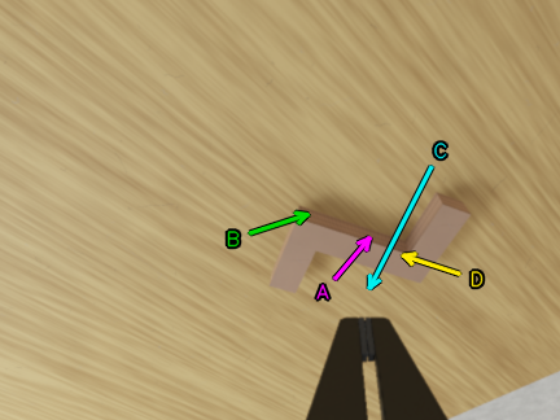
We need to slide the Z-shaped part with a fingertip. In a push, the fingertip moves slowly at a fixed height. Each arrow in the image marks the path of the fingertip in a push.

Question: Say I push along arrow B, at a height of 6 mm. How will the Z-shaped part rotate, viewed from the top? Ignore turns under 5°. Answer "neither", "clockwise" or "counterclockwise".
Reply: clockwise
